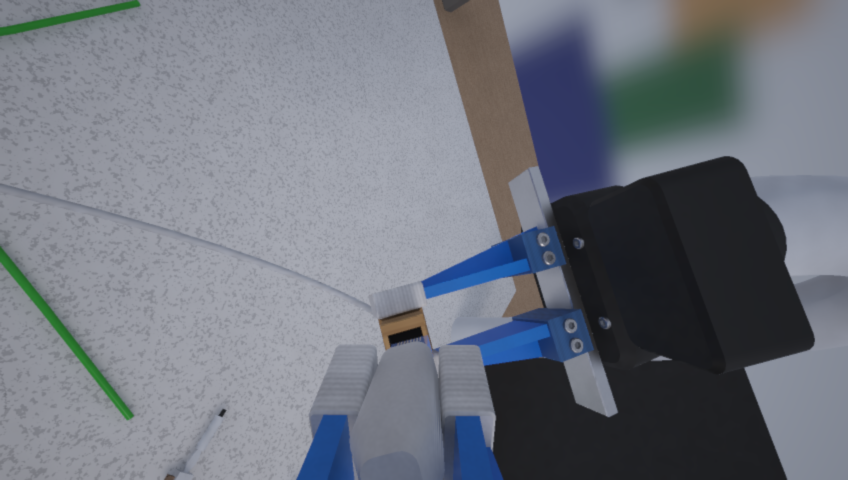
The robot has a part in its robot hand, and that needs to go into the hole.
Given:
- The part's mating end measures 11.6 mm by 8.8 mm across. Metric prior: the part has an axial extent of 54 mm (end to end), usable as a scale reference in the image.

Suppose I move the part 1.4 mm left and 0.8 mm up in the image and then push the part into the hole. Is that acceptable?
Not yet. Tilt the part's back end 6 deg right and 9 deg up in the image, pivoting on its tip. Then make that move, and guide it straight in.
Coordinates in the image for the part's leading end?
(412, 349)
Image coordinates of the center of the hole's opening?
(406, 340)
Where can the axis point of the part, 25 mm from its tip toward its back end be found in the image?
(406, 387)
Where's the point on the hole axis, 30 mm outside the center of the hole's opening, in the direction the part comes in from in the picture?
(410, 359)
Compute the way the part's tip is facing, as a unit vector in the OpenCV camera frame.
[0.01, 0.00, 1.00]
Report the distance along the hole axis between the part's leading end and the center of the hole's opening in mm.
Can't tell exactly from nearly end-on: probably 6 to 19 mm. A look from the side would settle it.
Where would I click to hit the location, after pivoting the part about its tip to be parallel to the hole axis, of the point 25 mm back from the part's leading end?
(417, 370)
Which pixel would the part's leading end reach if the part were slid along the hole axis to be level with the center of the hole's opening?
(410, 343)
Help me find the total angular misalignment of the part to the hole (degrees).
10
